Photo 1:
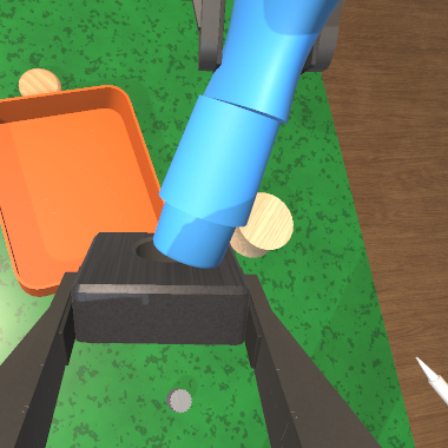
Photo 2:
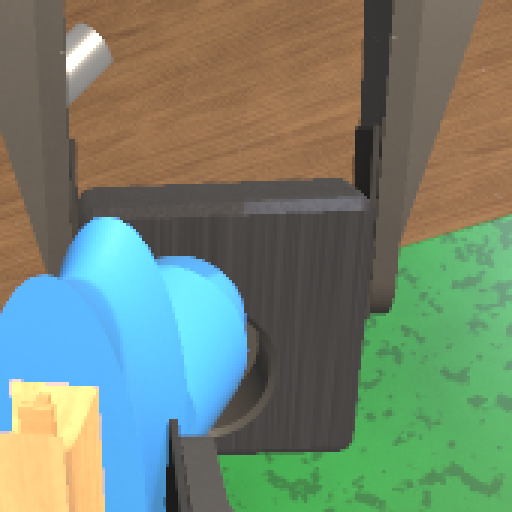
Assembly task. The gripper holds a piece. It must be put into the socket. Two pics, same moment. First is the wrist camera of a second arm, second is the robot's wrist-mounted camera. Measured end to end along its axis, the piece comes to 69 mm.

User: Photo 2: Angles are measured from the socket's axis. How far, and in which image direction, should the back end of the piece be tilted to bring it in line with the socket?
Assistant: 16.9° to the right
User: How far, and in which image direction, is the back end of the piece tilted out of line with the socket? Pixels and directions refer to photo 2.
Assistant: 16.9° to the left
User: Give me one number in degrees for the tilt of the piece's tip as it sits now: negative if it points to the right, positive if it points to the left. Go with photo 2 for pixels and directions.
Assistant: -16.9°
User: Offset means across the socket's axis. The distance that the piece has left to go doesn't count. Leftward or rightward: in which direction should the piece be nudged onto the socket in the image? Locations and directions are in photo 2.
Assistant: Rightward
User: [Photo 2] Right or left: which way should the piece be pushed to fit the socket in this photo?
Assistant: It should be pushed to the right.
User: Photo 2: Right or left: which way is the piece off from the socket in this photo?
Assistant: It's off to the left.
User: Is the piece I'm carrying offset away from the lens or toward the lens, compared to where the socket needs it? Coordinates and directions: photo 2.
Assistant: It's offset toward the lens.
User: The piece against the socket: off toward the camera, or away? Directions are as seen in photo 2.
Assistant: toward the camera
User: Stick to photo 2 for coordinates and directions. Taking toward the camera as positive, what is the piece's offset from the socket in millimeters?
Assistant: 11.3 mm
